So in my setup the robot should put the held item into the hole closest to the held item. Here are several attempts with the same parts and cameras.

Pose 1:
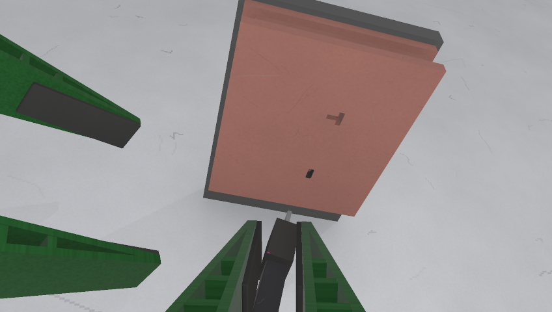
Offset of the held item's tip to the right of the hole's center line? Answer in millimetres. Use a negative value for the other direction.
-6.8
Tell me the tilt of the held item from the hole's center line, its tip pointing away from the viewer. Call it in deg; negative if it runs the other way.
15.4
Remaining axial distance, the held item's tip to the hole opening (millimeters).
14.0 mm

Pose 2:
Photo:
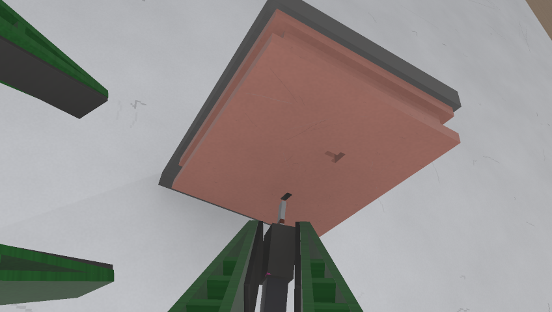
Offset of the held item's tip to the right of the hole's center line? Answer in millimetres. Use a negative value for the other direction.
-0.9
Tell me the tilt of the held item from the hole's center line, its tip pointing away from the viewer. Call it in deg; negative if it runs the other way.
-6.2
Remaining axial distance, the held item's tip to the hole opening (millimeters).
2.9 mm
